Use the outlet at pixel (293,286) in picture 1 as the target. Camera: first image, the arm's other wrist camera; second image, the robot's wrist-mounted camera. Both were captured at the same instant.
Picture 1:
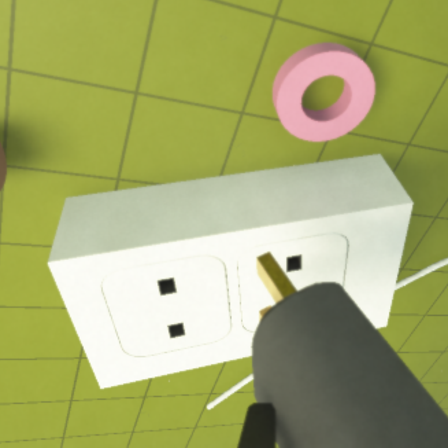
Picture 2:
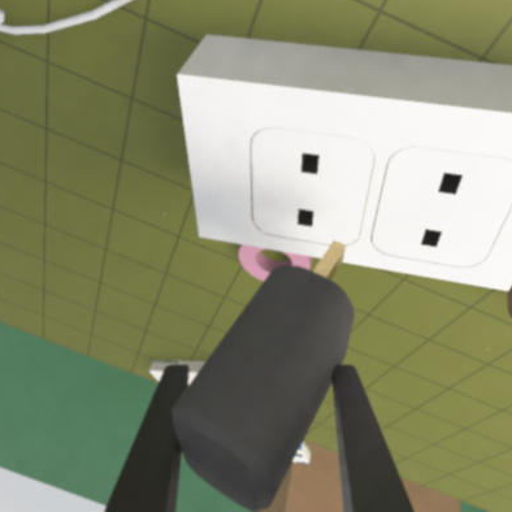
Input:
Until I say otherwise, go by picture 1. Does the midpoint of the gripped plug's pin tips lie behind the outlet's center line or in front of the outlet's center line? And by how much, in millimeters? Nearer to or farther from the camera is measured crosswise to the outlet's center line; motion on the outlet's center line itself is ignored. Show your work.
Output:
Picture 1: tip at (263, 288), outlet at (293, 286)
Picture 2: tip at (335, 272), outlet at (307, 192)
Let g be the gap along the axis, d the offset away from picture 1's camera, and s the offset to the right in picture 1
s ≈ -8.8 mm
In picture 1 it looks -1.8 mm out along the axis: 0.82 g + 0.58 d + 0.02 s = -1.8
In picture 2 it looks 21.7 mm out along the axis: 0.67 g - 0.71 d + 0.2 s = 21.7
Solving: g = 12.8 mm, d = -20.9 mm
Answer: 20.9 mm in front

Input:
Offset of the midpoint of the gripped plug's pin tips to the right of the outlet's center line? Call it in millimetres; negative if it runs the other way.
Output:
-8.8

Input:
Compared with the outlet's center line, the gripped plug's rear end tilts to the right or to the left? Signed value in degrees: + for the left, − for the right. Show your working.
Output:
Tip at (263, 288)
30 mm back along its center line: (326, 389)
If it were straight, that would be at (288, 406)
The difference has a component of 41.1 px to the right
At about 4.61 px/mm, that's 41.1 / 4.61 = 8.9 mm
Its rear end leans asin(8.9 / 30) = 17° that way, so its tip points to the left
Answer: -17

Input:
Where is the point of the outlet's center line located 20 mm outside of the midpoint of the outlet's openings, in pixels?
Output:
(310, 344)

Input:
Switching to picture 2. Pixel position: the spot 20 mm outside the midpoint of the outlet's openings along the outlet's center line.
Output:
(295, 240)

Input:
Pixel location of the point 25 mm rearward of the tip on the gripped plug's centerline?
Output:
(297, 334)

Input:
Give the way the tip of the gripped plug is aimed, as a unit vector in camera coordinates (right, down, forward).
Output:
[0.51, -0.60, 0.62]

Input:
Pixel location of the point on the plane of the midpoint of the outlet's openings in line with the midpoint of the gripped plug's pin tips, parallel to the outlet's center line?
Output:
(340, 241)

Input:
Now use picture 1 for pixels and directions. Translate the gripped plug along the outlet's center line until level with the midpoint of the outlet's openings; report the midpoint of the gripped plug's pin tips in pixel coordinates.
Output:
(255, 252)

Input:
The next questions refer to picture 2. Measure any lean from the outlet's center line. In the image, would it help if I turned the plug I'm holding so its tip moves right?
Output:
No

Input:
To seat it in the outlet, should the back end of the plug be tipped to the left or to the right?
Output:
right

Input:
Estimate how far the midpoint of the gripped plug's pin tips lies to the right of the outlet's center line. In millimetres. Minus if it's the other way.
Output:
13.0

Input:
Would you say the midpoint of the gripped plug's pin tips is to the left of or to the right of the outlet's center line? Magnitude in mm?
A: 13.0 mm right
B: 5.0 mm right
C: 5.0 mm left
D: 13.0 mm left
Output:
A
